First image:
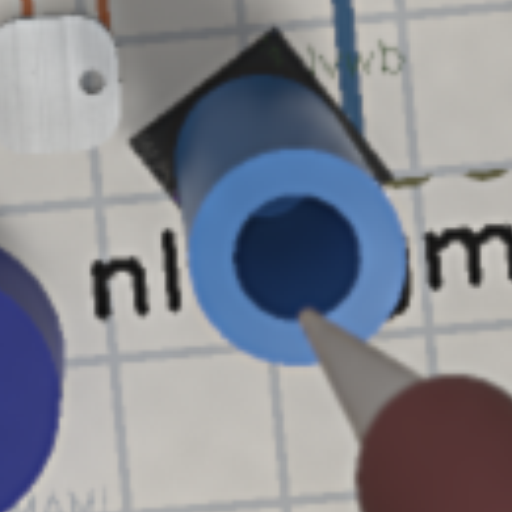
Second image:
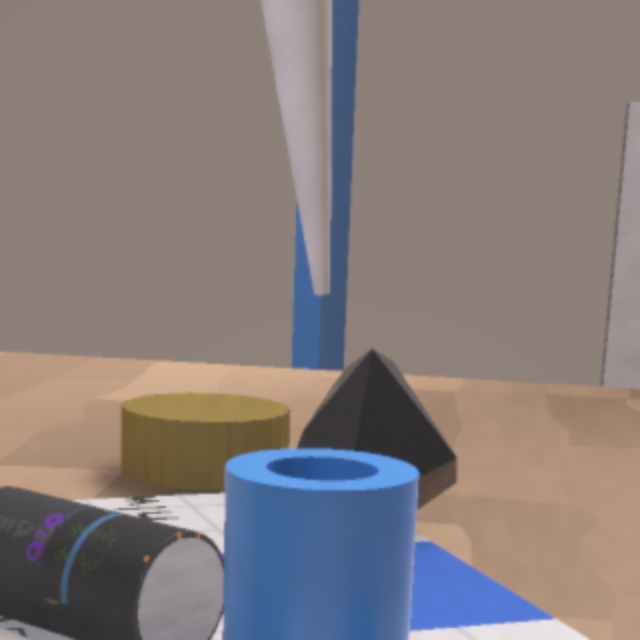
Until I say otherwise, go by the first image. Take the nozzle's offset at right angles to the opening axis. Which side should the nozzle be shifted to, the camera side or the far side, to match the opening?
The far side, 1.9 mm.

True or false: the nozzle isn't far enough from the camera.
True

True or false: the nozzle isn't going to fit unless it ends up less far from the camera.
False

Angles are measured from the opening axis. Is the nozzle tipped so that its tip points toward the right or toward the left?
Its tip points toward the left.

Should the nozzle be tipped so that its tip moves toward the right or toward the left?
Its tip should move toward the right.

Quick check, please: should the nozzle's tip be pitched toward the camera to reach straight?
Yes

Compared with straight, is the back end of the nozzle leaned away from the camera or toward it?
Toward the camera

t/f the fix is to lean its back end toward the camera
false

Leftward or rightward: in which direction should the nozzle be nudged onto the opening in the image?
Rightward

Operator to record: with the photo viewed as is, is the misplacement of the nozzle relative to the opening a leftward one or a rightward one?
Leftward

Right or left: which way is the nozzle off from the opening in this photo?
It's off to the left.
